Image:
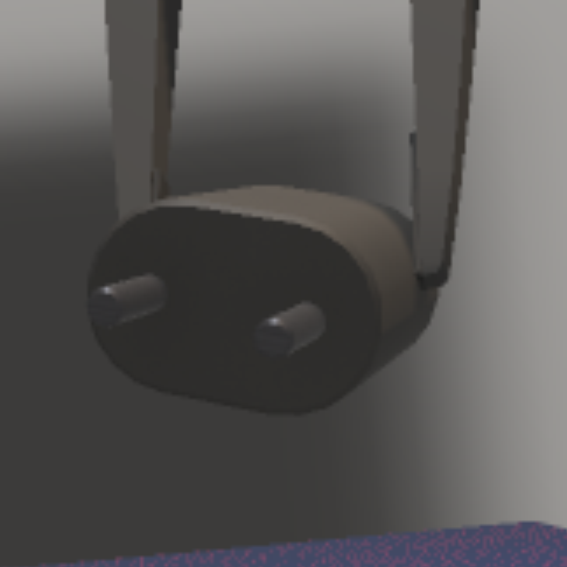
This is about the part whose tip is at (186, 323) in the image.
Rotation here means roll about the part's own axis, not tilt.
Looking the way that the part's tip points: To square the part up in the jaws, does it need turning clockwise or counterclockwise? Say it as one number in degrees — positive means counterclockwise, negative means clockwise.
-17
